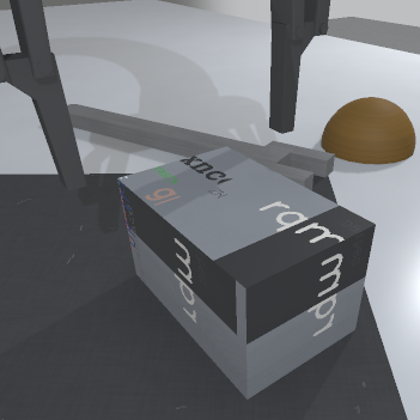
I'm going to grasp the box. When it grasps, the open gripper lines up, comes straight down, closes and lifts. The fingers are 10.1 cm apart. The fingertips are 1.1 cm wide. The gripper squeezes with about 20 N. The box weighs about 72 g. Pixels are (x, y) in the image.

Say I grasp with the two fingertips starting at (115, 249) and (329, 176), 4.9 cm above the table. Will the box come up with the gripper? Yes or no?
Yes
